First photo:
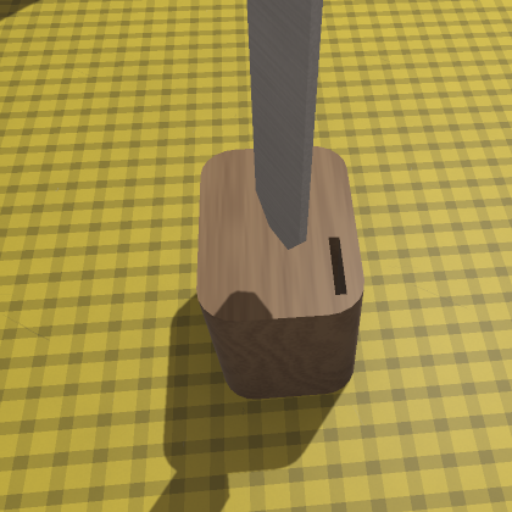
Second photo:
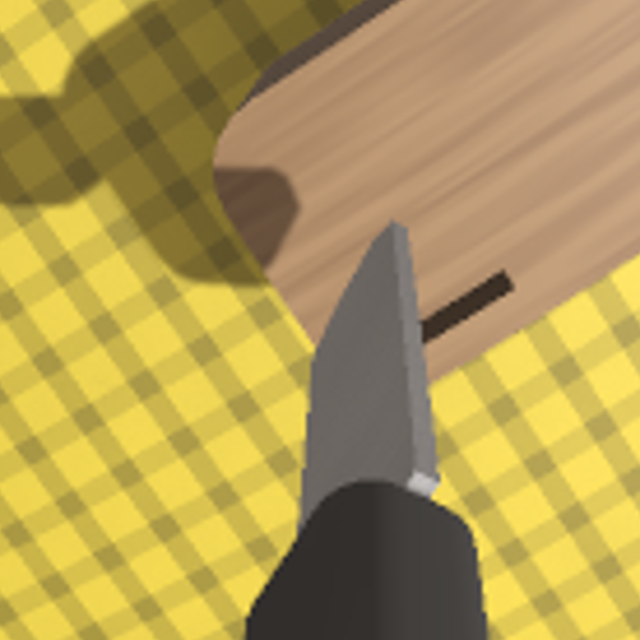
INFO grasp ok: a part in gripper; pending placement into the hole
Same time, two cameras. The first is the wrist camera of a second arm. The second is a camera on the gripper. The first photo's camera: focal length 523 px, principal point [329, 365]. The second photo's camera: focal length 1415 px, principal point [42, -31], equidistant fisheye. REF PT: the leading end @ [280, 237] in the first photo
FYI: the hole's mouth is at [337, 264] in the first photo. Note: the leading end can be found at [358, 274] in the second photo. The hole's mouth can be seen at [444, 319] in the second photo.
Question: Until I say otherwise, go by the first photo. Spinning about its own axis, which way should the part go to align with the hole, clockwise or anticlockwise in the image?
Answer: It should go clockwise.
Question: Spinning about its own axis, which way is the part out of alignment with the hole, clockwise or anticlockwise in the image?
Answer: It's out anticlockwise.
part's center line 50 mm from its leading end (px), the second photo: [360, 443]
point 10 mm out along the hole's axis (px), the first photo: [338, 241]
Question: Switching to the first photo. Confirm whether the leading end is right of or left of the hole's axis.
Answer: left
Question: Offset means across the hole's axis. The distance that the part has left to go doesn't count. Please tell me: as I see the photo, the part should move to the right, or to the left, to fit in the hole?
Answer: To the right
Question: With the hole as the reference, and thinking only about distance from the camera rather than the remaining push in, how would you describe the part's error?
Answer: Closer to the camera than the target
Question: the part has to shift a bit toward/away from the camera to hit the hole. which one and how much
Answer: away, 5 mm
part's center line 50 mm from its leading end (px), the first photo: [281, 42]
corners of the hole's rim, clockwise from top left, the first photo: [328, 237], [339, 236], [347, 294], [335, 295]
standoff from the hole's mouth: 17 mm
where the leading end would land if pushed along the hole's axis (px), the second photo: [361, 241]
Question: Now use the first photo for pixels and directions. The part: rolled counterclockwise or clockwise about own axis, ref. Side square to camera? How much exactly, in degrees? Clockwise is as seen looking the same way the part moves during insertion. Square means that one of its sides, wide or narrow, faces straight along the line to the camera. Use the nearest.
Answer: counterclockwise, 32°
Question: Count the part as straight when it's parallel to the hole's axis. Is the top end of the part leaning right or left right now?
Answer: Right
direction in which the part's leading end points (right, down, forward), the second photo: [0.21, -0.11, 0.97]
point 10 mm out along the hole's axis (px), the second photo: [446, 342]
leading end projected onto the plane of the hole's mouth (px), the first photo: [283, 278]
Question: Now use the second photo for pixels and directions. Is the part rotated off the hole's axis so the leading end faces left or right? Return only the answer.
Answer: left
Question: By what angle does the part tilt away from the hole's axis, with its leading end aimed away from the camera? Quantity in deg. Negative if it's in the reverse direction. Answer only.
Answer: -3
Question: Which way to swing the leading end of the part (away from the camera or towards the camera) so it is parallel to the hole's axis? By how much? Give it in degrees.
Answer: away, 3°
